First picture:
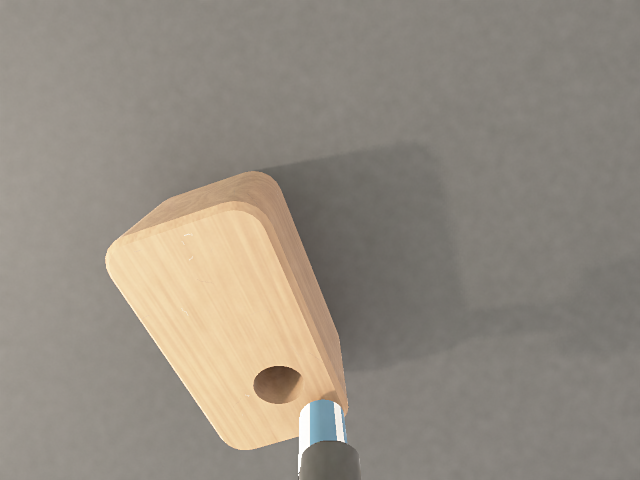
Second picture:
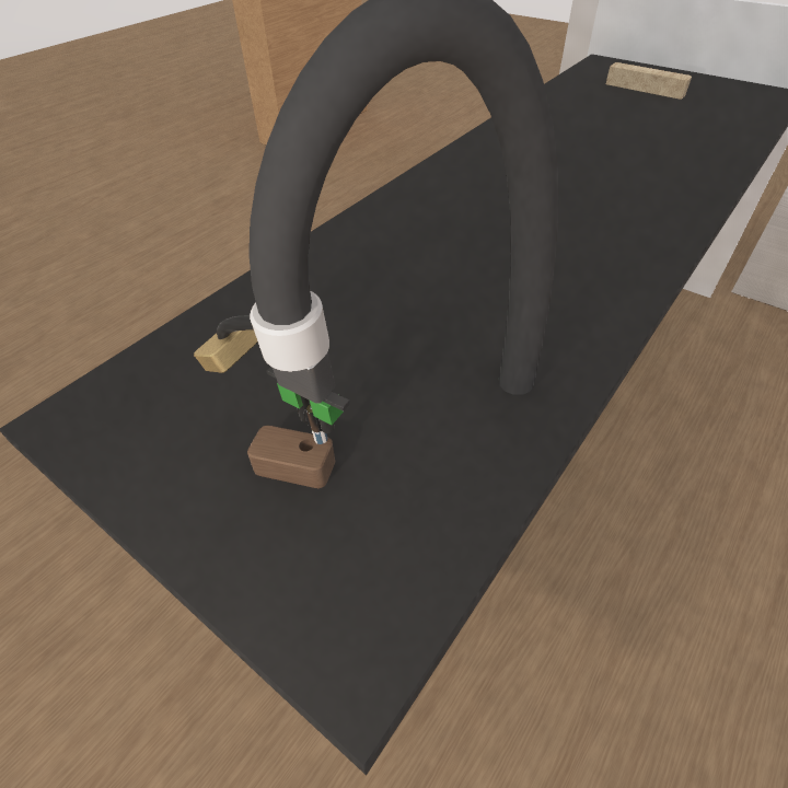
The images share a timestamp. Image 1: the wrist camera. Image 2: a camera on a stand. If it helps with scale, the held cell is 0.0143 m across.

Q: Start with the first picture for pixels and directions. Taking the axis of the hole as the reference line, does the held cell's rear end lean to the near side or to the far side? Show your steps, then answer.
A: Tip at [321, 415]
10 mm back along its center line: [323, 443]
If it were straight, that would be at [323, 445]
The difference has a component of 1.6 px to the near side
At about 2.29 px/mm, that's 1.6 / 2.29 = 0.7 mm
Its rear end leans asin(0.7 / 10) = 4° that way, so its tip points to the far side
Answer: near side

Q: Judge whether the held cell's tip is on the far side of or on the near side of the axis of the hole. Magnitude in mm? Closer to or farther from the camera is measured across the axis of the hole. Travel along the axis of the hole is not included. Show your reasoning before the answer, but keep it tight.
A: The first picture: tip at [321, 415], hole at [279, 385]
The second picture: tip at [321, 439], hole at [306, 445]
Let g be the gap along the axis, d the offset away from the first picture's camera, and s the offset to the right in the first picture
s ≈ 13.8 mm
In the first picture it looks 8.5 mm out along the axis: 0.73 g + 0.69 d - 0.05 s = 8.5
In the second picture it looks 2.7 mm out along the axis: 0.63 g - 0.61 d + 0.49 s = 2.7
Solving: g = 3.2 mm, d = 9.9 mm
Answer: 9.9 mm to the far side

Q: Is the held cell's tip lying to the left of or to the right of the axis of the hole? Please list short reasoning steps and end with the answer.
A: Tip at [321, 415], hole at [279, 385]
Gap along the axis ≈ 3.3 mm
Pushed straight in, it lands at [321, 407]
Its miss has a component of 42.7 px right
Scale that way ≈ 3.09 px/mm
Offset = 42.7 / 3.09 = 13.8 mm
Answer: right
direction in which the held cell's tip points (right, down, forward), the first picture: [-0.06, -0.34, 0.94]
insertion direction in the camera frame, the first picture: [-0.06, -0.40, 0.91]
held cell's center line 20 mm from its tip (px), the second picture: [318, 427]
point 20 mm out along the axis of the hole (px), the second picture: [303, 433]
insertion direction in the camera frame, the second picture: [0.02, 0.68, 0.73]
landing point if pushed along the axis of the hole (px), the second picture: [321, 441]
